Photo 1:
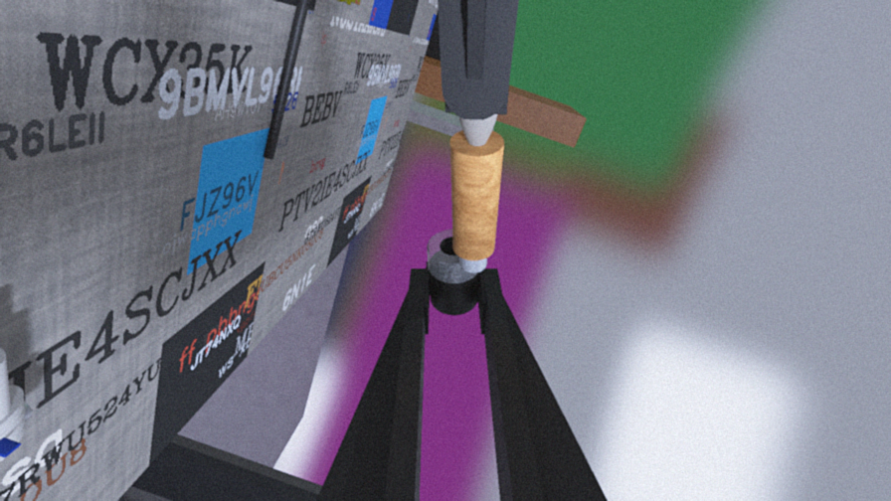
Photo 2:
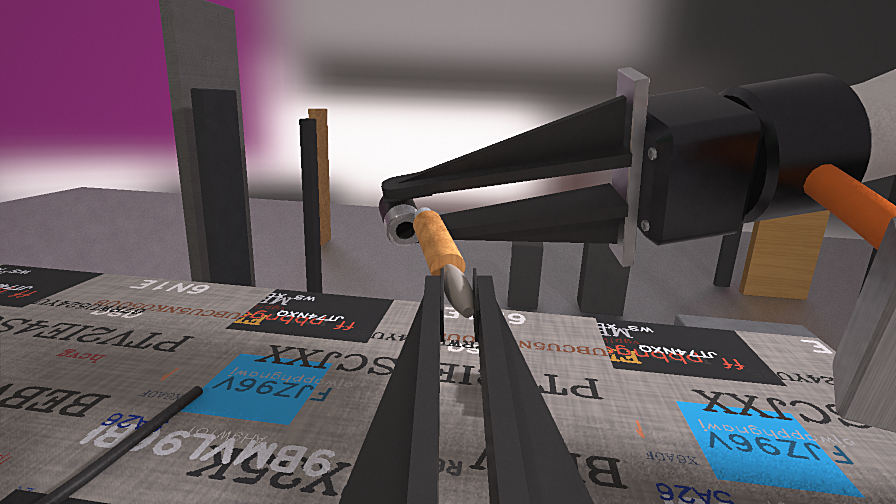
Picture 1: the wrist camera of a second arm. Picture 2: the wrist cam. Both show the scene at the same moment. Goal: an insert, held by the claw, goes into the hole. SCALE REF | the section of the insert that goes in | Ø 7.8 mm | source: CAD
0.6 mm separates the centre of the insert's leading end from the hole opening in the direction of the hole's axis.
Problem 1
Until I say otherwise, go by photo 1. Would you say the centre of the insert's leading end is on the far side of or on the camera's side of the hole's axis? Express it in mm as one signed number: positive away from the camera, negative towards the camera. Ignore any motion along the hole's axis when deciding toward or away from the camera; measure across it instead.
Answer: -8.4
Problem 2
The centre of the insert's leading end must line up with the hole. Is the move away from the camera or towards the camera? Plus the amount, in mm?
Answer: 8.4 mm away
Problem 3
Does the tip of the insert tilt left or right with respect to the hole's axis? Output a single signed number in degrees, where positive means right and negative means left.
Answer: 0.0
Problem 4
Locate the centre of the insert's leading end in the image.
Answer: (473, 263)
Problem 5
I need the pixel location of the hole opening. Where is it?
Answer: (453, 245)
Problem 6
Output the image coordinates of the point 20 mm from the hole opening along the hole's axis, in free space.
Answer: (453, 193)
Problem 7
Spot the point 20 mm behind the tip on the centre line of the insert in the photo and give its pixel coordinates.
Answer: (474, 211)
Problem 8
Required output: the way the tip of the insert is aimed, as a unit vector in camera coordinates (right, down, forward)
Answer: [0.02, 0.72, 0.69]
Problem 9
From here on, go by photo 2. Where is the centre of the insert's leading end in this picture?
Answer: (423, 215)
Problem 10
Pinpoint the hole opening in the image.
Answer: (405, 230)
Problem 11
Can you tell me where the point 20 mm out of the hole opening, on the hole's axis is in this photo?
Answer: (415, 255)
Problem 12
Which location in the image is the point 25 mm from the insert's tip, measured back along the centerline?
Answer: (437, 245)
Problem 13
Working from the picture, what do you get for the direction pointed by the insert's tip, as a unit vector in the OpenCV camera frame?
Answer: [-0.25, -0.53, 0.81]
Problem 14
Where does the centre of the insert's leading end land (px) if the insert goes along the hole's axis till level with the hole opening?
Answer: (423, 214)
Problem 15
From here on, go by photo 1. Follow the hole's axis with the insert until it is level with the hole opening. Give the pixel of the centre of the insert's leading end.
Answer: (473, 265)
